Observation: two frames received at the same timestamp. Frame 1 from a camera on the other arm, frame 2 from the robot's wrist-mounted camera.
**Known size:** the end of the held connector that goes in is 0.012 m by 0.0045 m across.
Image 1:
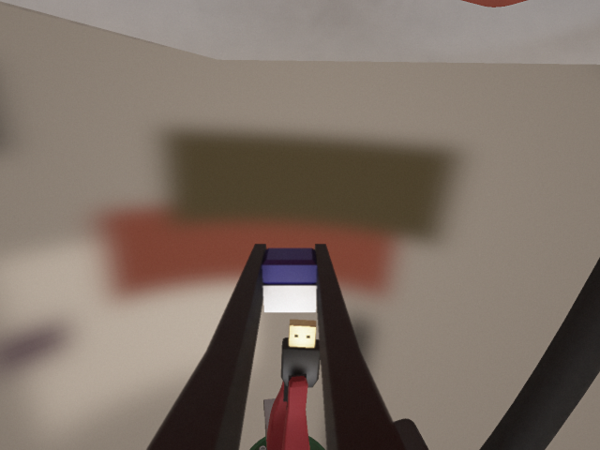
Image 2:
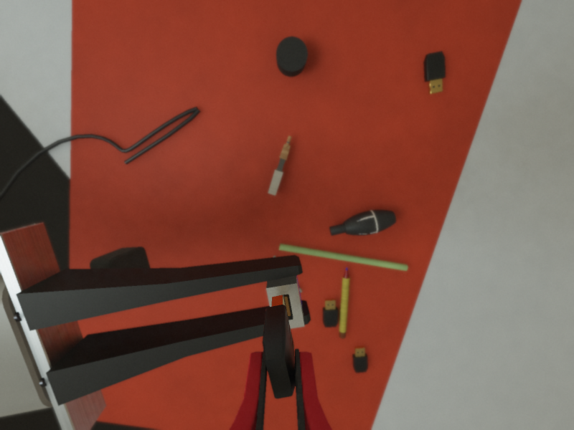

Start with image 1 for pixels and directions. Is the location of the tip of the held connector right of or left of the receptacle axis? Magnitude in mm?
5.5 mm right
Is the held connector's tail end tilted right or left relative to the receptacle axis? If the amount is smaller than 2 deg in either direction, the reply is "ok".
Left
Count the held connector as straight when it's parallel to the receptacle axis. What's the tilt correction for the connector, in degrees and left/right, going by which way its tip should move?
2.6° left
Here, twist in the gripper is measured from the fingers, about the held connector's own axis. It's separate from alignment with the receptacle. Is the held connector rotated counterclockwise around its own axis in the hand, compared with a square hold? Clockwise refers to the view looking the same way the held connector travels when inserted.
Yes
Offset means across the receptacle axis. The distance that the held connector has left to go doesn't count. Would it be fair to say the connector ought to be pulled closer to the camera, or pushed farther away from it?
pushed
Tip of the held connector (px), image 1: x=302, y=322
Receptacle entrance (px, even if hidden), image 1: x=290, y=302
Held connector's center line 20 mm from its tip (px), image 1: x=300, y=356
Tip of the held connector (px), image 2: x=280, y=308
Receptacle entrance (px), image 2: x=285, y=307
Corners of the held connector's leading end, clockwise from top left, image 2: x=271, y=296, x=282, y=294, x=288, y=320, x=277, y=322
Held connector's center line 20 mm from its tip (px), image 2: x=279, y=340
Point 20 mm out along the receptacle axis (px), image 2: x=285, y=334
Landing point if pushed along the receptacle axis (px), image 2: x=280, y=296
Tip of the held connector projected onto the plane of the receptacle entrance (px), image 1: x=303, y=304
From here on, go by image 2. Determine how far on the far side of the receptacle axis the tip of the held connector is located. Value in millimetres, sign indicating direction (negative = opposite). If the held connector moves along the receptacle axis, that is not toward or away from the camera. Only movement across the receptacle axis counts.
-5.2
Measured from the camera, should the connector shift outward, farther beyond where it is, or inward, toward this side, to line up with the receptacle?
Outward
